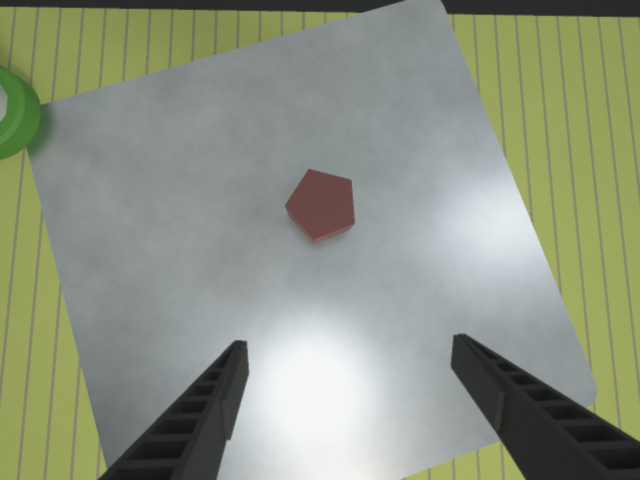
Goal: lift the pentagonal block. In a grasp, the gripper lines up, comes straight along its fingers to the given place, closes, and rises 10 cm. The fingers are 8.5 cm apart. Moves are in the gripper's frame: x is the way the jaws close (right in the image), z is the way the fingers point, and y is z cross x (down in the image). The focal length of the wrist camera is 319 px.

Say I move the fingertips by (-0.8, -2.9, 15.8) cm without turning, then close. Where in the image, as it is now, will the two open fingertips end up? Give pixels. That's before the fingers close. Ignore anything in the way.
(270, 220) and (367, 218)

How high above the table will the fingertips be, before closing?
2.5 cm

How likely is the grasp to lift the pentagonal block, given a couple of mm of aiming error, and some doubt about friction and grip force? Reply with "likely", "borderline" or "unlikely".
likely

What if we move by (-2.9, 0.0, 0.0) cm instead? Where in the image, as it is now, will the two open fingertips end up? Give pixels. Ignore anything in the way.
(176, 358) and (382, 352)

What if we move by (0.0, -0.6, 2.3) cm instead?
(256, 316) and (432, 312)

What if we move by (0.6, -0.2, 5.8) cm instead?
(276, 295) and (419, 292)

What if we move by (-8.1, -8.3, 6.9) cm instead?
(115, 155) and (269, 153)

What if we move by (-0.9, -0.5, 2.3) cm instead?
(236, 319) and (413, 314)

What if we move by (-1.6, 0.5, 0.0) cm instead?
(211, 369) and (414, 362)

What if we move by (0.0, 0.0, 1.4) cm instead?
(255, 339) and (439, 333)

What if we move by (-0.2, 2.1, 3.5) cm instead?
(259, 352) and (416, 348)
